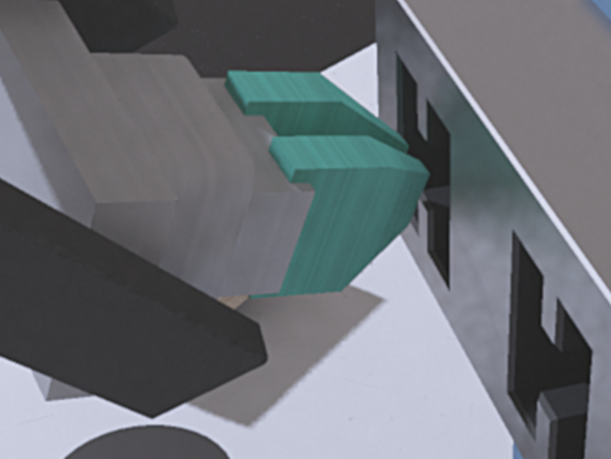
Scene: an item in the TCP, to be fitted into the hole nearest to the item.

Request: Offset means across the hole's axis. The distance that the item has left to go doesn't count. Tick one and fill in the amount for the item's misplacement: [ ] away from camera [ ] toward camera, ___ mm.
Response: Away from camera, 2.2 mm
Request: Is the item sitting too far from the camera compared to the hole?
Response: Yes
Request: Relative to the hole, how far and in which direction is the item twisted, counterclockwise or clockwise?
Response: It's twisted 9.1° clockwise.
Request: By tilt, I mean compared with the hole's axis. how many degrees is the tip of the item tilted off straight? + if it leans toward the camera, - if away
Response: -20.0°
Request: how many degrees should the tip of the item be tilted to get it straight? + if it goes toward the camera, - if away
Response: +20.0°
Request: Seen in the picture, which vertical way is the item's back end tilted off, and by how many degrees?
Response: Up, 6.4°
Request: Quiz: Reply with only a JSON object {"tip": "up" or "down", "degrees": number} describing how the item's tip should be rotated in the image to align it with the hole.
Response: {"tip": "up", "degrees": 6.4}
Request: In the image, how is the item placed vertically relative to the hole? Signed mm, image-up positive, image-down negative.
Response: -1.0 mm
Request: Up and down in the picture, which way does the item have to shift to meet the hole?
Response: Up
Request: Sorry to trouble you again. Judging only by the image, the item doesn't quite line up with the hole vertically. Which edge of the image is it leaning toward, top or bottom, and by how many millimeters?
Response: Bottom, 1.0 mm
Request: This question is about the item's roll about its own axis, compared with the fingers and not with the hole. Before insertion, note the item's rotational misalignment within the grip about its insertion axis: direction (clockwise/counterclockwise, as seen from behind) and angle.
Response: Counterclockwise, 17.7°
